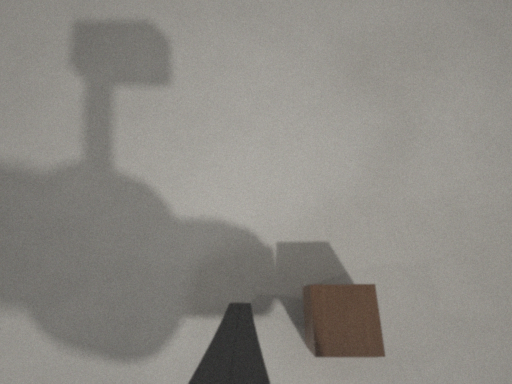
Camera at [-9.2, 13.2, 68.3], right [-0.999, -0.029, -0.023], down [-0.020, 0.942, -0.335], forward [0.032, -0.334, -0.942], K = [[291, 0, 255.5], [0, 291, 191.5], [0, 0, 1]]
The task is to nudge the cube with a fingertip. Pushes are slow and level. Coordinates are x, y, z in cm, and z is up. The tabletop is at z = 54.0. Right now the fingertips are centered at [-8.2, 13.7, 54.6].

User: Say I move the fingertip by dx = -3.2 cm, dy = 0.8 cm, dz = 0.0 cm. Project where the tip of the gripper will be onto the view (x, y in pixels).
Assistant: [314, 330]

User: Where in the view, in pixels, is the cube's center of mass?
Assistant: [338, 317]

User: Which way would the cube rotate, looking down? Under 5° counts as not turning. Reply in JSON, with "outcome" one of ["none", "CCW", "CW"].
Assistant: {"outcome": "CCW"}

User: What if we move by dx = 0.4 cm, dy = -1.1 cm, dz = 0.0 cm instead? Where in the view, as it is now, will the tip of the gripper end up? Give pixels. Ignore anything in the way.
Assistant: [232, 282]

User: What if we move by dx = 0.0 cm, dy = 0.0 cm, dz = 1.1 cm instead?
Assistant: [238, 309]

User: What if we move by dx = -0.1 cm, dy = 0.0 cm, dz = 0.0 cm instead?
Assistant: [241, 308]
